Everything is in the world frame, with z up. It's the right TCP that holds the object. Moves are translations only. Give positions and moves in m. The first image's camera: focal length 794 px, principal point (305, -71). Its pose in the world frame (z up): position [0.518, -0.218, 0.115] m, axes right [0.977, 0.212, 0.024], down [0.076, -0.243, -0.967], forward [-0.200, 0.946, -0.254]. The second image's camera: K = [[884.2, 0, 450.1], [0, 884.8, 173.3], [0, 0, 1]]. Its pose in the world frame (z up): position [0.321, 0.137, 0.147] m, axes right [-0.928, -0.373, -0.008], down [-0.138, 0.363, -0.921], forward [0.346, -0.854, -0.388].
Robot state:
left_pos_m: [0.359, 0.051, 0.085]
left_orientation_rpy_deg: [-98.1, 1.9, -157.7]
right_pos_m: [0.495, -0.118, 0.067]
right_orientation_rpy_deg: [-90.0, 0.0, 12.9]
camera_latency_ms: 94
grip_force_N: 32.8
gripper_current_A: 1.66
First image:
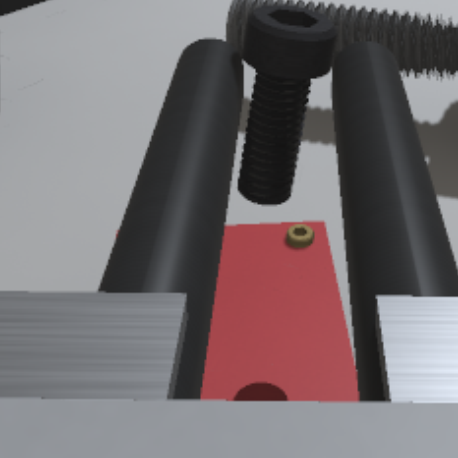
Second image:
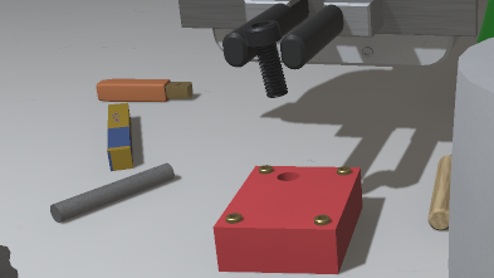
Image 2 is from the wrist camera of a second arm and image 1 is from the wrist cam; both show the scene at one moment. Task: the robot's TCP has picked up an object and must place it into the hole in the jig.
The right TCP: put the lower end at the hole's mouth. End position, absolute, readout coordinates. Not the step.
[0.496, -0.121, 0.033]
